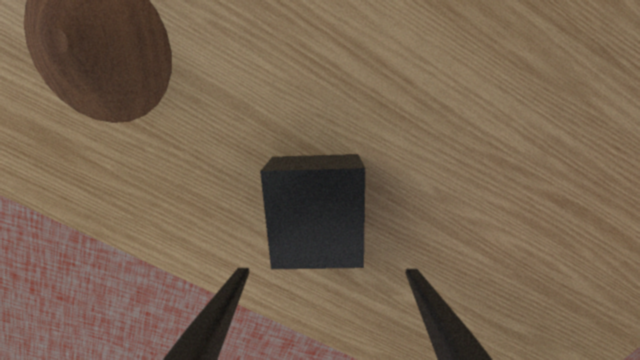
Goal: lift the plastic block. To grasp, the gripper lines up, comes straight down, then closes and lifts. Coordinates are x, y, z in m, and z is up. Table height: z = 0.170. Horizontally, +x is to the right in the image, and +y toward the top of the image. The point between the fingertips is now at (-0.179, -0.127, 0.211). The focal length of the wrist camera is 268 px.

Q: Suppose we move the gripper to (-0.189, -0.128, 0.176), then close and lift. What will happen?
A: It's held firmly, and lifts cleanly.

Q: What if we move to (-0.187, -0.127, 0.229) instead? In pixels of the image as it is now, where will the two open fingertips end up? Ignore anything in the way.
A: (219, 296) and (398, 298)

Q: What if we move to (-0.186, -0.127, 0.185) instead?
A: (250, 243) and (381, 243)

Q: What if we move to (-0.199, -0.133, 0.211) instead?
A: (211, 279) and (363, 280)

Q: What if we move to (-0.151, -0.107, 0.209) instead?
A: (306, 233) and (469, 233)
